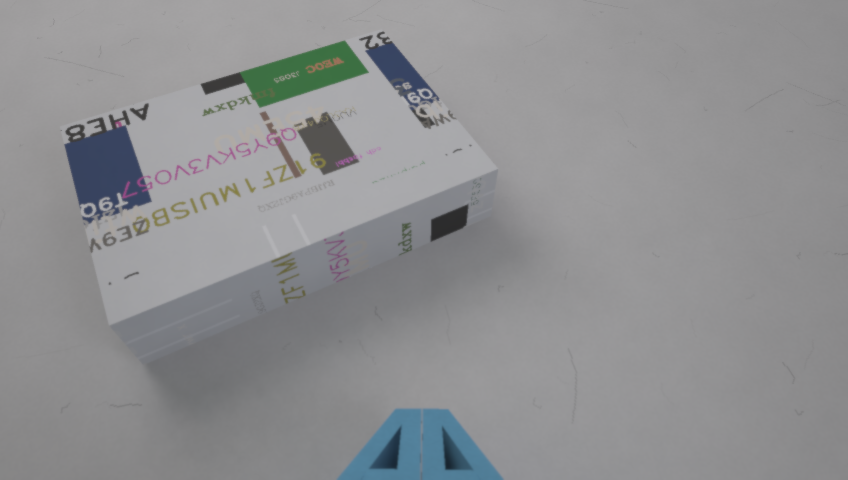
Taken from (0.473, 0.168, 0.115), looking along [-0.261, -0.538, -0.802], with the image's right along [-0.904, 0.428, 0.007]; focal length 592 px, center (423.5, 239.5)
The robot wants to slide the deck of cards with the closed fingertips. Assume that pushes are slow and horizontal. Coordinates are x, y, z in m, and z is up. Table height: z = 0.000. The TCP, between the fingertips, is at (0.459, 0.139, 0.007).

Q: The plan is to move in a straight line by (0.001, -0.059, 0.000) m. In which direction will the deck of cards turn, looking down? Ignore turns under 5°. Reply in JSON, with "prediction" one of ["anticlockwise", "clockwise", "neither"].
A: {"prediction": "neither"}

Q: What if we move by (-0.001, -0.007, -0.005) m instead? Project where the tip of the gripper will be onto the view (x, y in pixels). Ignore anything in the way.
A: (408, 425)

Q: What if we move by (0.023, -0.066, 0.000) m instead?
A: (207, 229)
